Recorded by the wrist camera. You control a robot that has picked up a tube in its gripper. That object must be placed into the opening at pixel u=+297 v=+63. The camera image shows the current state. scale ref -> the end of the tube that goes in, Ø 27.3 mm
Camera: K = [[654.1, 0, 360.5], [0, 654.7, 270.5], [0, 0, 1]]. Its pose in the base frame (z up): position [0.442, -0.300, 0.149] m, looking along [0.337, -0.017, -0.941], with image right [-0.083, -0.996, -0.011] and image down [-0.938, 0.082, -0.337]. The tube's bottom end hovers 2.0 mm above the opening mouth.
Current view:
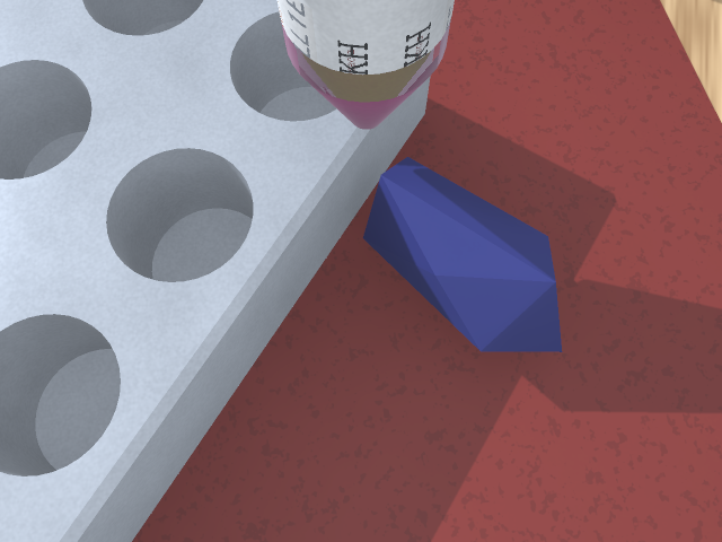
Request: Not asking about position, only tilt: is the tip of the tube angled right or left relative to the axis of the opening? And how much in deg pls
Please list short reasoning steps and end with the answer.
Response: Tip at [366, 114]
20 mm back along its center line: [366, 50]
If it were straight, that would be at [366, 50]
The difference has a component of 0.0 px left
At about 5.72 px/mm, that's 0.0 / 5.72 = 0.0 mm
Its rear end leans asin(0.0 / 20) = 0° that way
So: 0 degrees

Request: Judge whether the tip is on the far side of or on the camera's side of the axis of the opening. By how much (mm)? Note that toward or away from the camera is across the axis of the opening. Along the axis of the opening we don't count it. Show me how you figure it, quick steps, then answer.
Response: Tip at [366, 114], opening at [297, 63]
Gap along the axis ≈ 2.0 mm
Pushed straight in, it lands at [366, 120]
Its miss has a component of 62.9 px towards the camera
Scale that way ≈ 4.04 px/mm
Offset = 62.9 / 4.04 = 15.6 mm
So: camera's side, 15.6 mm

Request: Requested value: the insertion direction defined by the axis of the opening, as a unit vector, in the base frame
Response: [0.00, 0.00, -1.00]

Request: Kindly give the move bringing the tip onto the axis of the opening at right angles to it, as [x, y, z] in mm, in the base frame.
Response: [15.5, 13.6, 0.0]

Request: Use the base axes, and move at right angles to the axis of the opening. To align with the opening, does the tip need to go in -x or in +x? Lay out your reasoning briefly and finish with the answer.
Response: Move right ≈ -13.4 mm, along [0.01, -1.00, 0.00]
Move away from the camera ≈ 15.6 mm, along [1.00, 0.01, 0.00]
x: -13.4 × 0.01 + 15.6 × 1.0 = 15.5 mm
So: +x

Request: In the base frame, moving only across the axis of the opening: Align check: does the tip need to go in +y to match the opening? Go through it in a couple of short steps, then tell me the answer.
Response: Move right ≈ -13.4 mm, along [0.01, -1.00, 0.00]
Move away from the camera ≈ 15.6 mm, along [1.00, 0.01, 0.00]
y: -13.4 × -1.0 + 15.6 × 0.01 = 13.6 mm
So: yes
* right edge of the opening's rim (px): [364, 57]
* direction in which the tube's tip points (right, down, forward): [0.01, 0.34, 0.94]
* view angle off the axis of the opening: 38 degrees
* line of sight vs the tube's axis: 33 degrees
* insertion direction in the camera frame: [0.01, 0.34, 0.94]
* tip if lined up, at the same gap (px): [296, 57]
